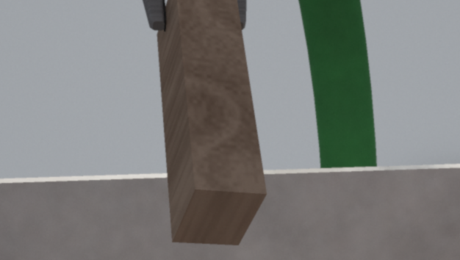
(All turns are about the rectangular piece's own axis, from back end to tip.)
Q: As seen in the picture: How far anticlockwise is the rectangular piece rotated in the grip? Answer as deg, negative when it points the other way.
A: -9

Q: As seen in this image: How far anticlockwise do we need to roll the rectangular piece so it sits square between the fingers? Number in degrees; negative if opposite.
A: 9
